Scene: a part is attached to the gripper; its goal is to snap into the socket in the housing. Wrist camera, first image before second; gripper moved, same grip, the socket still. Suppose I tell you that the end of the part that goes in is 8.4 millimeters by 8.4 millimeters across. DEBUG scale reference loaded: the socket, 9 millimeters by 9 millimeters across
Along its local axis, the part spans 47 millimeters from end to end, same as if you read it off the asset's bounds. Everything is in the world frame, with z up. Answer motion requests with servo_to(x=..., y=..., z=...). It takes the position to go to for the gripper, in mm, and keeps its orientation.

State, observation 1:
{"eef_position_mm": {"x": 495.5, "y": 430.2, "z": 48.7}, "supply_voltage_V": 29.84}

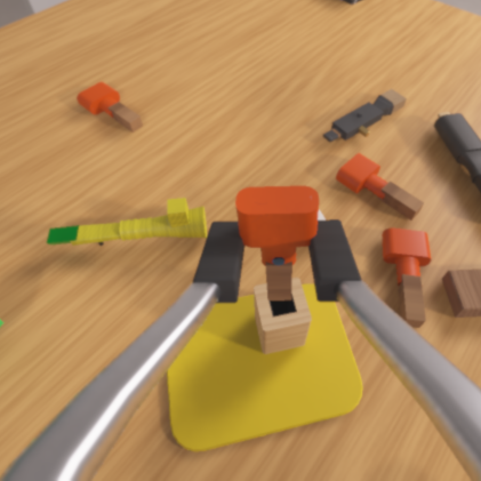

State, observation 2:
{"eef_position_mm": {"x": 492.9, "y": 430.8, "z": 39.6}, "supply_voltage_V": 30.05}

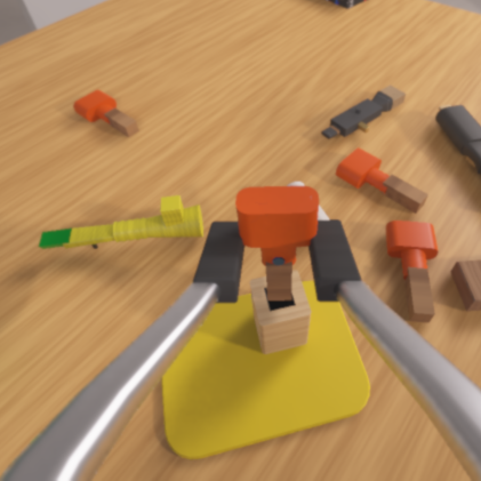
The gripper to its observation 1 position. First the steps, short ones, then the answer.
Now at {"x": 492.9, "y": 430.8, "z": 39.6}
Move by {"x": 2.6, "y": -0.6, "z": 9.1}
x: 492.9 + 2.6 = 495.5
y: 430.8 - 0.6 = 430.2
z: 39.6 + 9.1 = 48.7
Answer: servo_to(x=495.5, y=430.2, z=48.7)
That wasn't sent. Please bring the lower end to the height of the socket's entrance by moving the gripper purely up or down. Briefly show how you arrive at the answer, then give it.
Now at {"x": 492.9, "y": 430.8, "z": 39.6}
Move by {"x": 0.0, "y": 0.0, "z": -4.7}
x: 492.9 + 0.0 = 492.9
y: 430.8 + 0.0 = 430.8
z: 39.6 - 4.7 = 34.9
Answer: servo_to(x=492.9, y=430.8, z=34.9)
